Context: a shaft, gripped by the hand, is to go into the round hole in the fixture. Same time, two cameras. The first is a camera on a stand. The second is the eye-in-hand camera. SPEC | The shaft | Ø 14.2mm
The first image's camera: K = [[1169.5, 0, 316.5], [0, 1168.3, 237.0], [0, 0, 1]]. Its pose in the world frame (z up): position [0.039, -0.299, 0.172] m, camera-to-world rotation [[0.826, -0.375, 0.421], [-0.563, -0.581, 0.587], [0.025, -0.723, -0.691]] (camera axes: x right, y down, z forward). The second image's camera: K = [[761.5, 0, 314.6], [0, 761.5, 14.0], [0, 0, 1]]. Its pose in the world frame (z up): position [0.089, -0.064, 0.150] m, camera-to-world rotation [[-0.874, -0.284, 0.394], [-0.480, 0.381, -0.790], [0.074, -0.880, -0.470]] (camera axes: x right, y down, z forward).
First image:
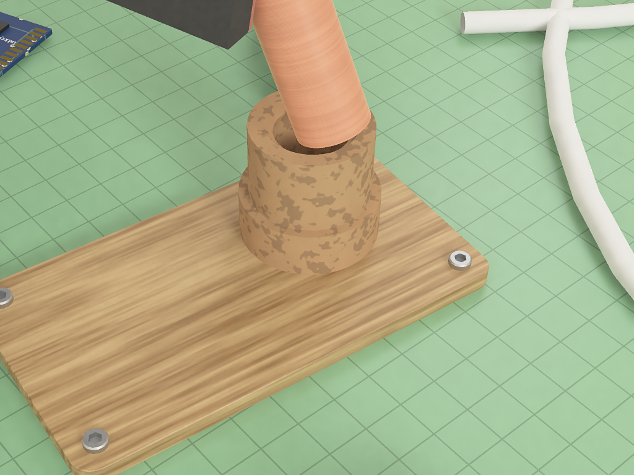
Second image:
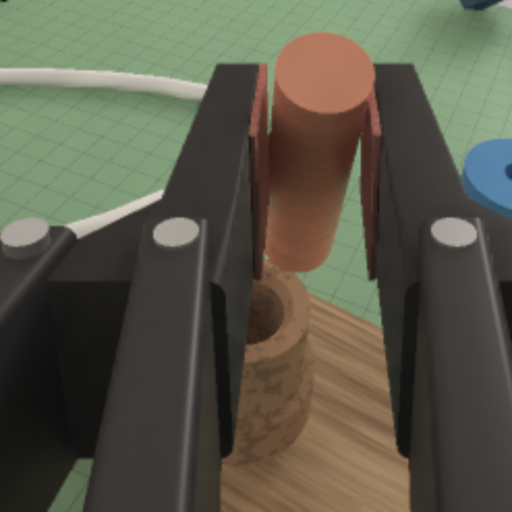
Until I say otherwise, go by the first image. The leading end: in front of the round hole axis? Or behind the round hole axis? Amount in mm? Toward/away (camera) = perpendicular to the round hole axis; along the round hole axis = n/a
In front, 12.2 mm
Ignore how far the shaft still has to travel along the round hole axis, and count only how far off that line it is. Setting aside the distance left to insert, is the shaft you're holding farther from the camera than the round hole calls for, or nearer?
Nearer
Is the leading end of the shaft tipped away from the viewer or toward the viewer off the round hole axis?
Toward
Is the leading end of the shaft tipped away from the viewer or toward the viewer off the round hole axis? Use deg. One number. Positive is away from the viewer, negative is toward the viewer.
-8
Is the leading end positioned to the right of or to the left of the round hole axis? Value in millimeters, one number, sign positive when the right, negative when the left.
4.1
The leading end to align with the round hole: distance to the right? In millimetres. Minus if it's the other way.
-4.1
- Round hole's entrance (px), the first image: (311, 124)
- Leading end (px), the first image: (333, 125)
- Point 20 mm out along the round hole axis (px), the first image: (314, 38)
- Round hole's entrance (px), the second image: (245, 305)
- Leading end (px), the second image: (297, 237)
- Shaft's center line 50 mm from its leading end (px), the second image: (321, 92)
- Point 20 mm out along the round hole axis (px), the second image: (248, 227)
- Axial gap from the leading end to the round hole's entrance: 9.5 mm
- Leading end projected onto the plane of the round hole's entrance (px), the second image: (294, 272)
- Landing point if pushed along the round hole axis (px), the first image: (331, 165)
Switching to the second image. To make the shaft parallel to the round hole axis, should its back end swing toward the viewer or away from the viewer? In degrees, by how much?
Away, 21°
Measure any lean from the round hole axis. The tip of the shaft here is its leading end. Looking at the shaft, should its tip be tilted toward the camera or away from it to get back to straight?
toward
